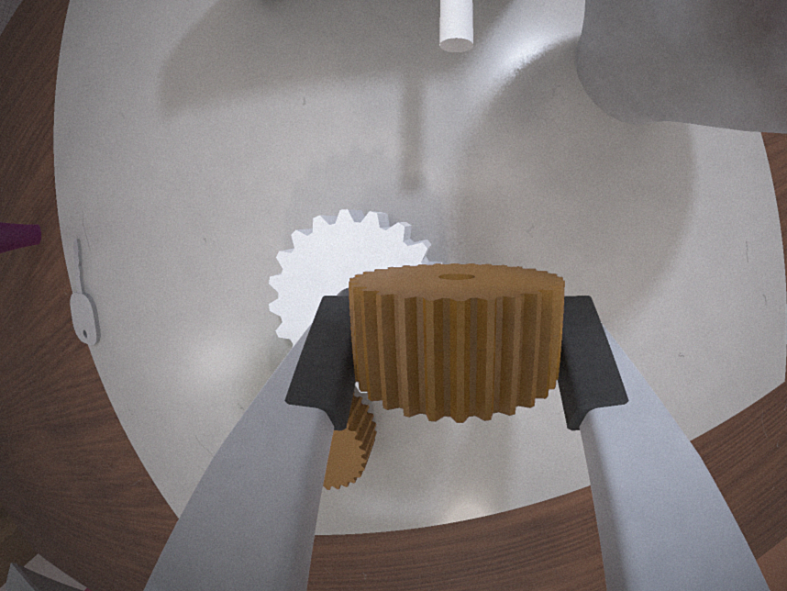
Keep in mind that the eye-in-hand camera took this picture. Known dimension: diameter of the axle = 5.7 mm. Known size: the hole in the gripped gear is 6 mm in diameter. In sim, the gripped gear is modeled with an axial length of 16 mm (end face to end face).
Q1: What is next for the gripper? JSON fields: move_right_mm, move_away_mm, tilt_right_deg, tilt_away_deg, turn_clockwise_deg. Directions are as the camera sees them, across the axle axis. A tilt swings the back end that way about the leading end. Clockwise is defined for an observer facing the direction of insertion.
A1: {"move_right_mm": 0.0, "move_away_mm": 0.0, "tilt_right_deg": 0, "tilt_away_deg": 0, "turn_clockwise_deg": 0}
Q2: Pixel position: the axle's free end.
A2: [456, 45]
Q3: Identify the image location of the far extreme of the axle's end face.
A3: [456, 52]
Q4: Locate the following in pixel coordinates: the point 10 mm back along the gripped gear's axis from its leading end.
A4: [456, 335]
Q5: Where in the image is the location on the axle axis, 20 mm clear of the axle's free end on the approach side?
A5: [456, 157]
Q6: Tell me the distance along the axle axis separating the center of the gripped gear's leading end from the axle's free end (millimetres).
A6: 39 mm
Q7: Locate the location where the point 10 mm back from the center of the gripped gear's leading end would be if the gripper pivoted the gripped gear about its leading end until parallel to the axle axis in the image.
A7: [456, 335]
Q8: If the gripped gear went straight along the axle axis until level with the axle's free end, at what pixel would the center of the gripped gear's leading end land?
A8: [456, 45]
